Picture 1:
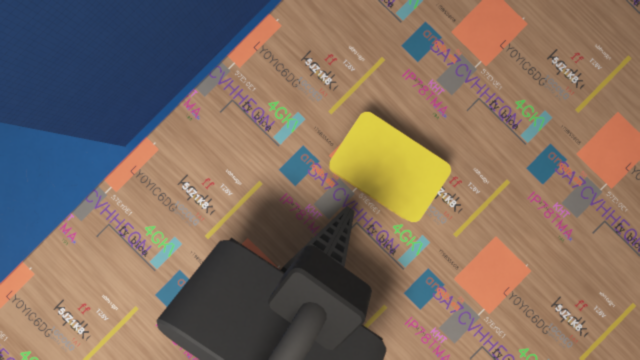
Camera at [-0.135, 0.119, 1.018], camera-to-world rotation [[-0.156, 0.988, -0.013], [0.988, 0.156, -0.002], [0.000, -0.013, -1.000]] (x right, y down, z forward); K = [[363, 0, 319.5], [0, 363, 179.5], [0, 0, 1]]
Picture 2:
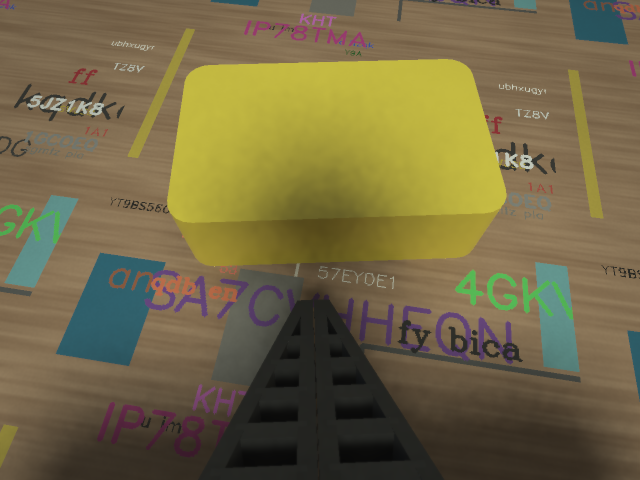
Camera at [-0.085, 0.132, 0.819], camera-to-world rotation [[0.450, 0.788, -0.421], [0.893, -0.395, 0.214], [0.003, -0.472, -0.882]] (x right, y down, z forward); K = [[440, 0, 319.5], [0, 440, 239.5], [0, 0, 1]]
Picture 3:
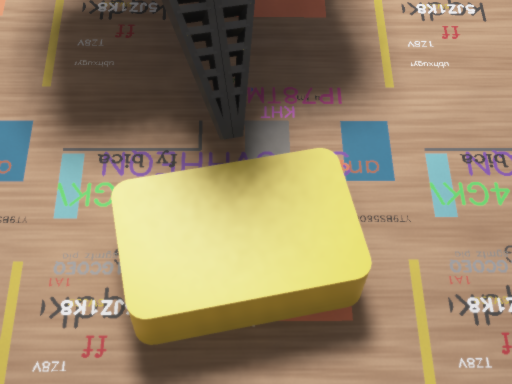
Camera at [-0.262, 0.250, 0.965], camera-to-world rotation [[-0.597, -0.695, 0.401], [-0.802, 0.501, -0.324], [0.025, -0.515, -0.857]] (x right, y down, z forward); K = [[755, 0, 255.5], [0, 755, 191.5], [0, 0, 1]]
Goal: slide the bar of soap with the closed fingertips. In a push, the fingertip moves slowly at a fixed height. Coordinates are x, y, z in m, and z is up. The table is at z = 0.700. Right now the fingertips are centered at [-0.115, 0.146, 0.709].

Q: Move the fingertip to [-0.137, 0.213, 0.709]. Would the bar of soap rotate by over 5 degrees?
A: Yes.

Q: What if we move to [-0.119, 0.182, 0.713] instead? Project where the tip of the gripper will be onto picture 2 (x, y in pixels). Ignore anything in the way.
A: [428, 251]

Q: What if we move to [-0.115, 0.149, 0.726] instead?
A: [328, 296]
